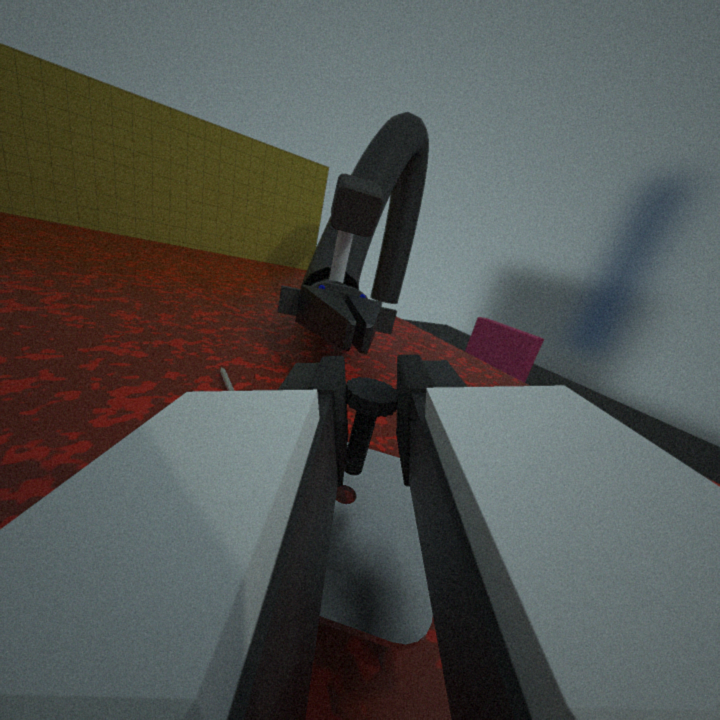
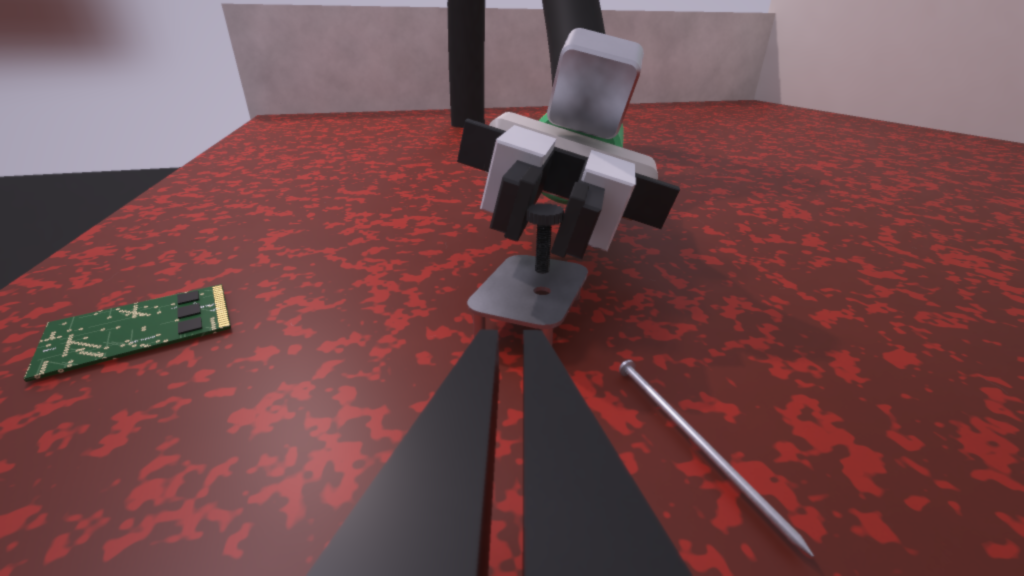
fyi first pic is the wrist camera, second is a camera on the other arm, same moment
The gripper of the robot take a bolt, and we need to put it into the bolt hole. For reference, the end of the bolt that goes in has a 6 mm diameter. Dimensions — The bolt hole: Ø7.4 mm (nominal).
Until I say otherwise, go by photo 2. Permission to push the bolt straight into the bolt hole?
Yes. It's lined up and straight, so guide it straight in.
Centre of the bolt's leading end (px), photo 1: (352, 468)
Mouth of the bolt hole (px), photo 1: (344, 494)
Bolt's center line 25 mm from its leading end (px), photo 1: (372, 392)
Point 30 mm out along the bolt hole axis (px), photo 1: (367, 407)
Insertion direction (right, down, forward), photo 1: [-0.22, 0.92, 0.33]
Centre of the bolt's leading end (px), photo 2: (542, 270)
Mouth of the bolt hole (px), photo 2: (542, 290)
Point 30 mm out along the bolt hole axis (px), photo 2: (545, 222)
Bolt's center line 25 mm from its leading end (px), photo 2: (545, 211)
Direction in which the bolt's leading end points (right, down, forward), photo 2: [0.00, 0.87, 0.49]
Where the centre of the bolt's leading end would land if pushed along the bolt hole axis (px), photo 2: (541, 291)
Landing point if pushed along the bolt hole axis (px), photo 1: (345, 493)
